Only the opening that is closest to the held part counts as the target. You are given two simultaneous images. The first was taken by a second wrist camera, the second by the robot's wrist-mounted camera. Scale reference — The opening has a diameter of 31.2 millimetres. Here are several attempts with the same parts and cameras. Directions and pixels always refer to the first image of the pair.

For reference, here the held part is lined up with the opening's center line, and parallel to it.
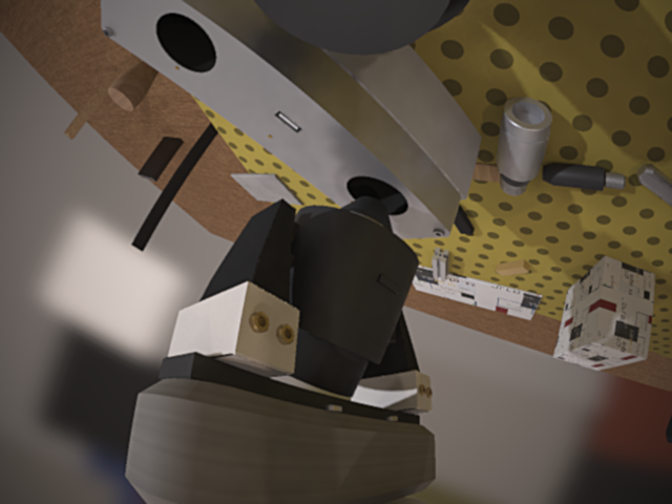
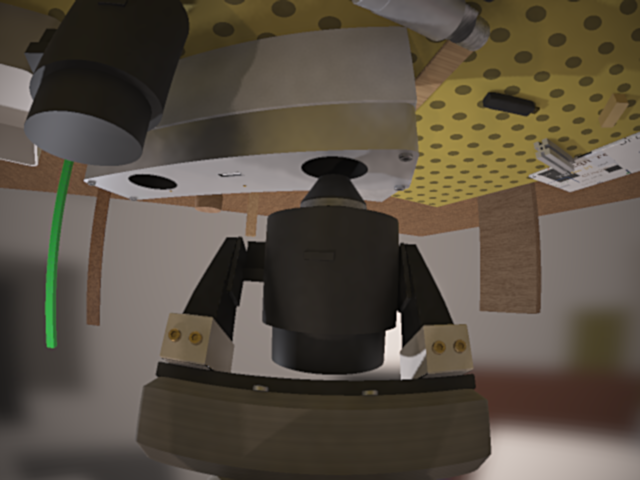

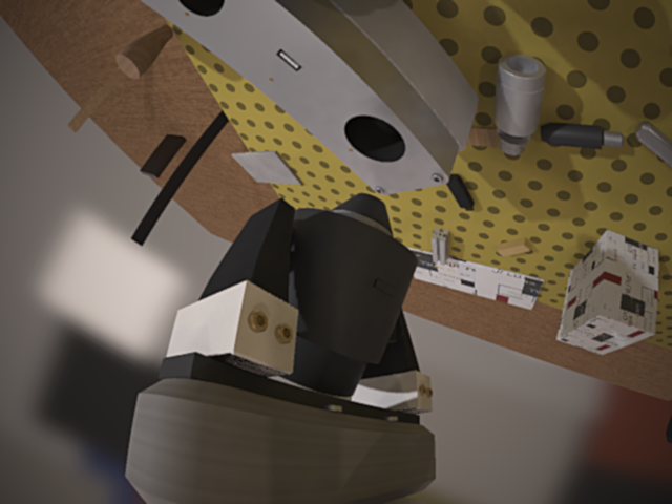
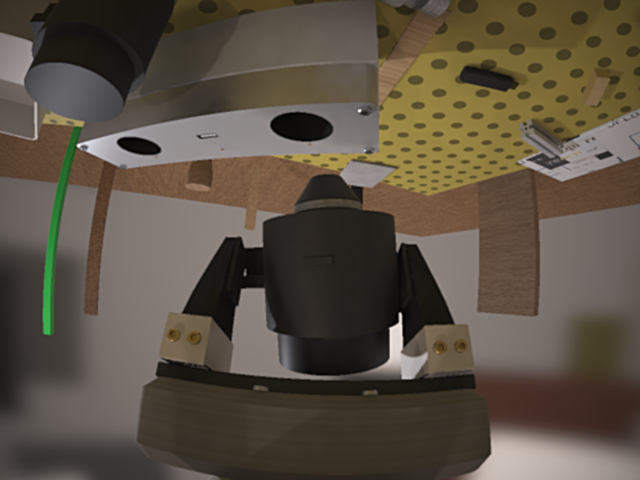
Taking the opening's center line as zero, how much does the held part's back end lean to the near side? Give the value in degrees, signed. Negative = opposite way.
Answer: -6
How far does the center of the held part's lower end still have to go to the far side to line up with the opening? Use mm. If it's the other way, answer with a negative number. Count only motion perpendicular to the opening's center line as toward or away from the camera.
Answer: -8
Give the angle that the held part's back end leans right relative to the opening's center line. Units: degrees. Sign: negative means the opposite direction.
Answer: 3
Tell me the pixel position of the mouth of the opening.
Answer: [374, 140]
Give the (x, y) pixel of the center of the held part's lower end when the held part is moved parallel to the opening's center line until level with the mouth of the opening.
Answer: [391, 159]

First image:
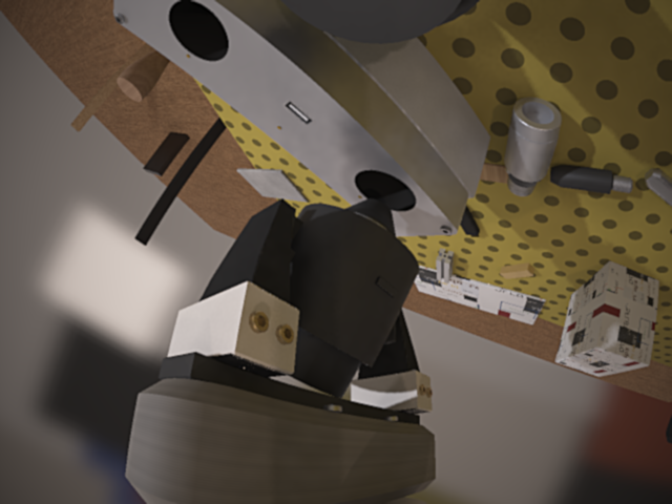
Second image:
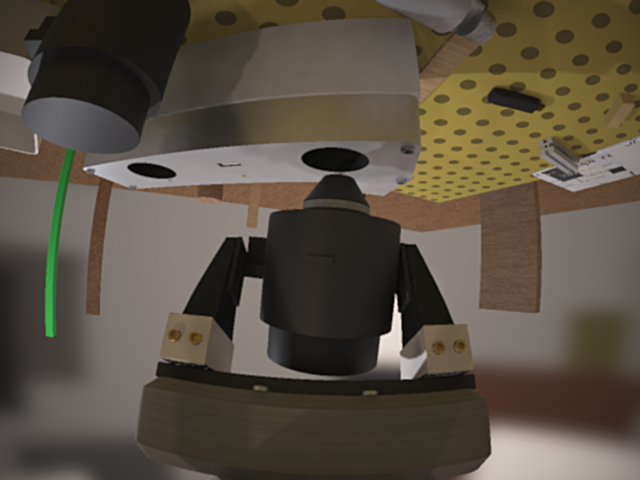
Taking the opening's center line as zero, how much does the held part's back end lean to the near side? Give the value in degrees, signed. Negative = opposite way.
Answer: 0
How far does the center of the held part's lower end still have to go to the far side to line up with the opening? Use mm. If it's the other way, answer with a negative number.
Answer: -3
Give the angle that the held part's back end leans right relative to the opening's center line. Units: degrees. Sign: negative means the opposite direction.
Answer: -3
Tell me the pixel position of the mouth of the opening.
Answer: [384, 192]
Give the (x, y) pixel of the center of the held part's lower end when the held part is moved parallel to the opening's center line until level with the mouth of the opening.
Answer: [384, 194]

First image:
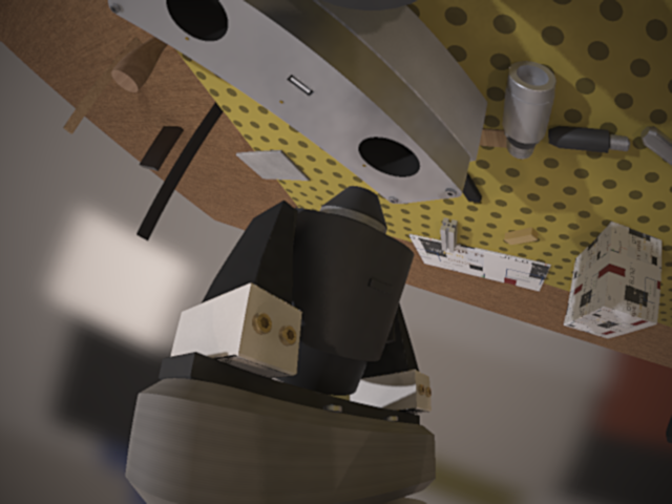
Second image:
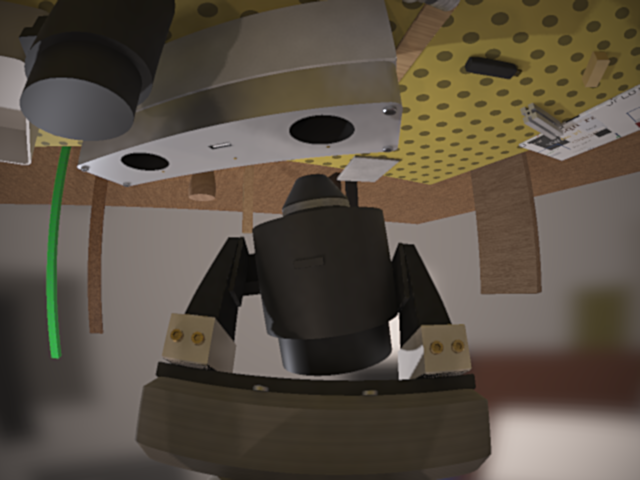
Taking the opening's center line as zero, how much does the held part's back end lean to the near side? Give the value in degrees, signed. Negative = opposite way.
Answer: -6
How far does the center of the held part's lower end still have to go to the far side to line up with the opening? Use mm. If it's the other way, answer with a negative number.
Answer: 3
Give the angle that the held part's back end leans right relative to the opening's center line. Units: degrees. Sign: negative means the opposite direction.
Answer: 4
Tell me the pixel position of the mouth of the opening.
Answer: [388, 158]
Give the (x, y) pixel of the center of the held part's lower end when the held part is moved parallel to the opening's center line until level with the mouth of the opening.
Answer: [380, 151]
